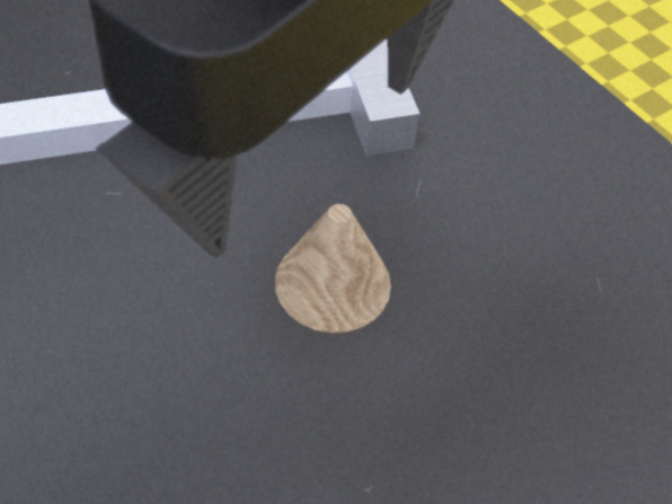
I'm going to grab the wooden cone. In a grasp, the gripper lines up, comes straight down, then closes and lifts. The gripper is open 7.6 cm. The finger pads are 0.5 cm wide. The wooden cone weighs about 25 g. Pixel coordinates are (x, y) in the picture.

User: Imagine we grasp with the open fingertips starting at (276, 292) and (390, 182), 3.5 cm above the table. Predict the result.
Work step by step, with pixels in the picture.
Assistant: Way in: clear.
The fingers overlap it by 1.5 cm from their tips.
Width at the pads: 2.1 cm
Once gripped, the pads press on it about 25° from head-on.
Weight: about 25 g
Center of mass: (334, 263), 0.1 cm horizontally from the middle of where it's gripped
The pads can hold that.
Answer: It's held firmly, and lifts cleanly.
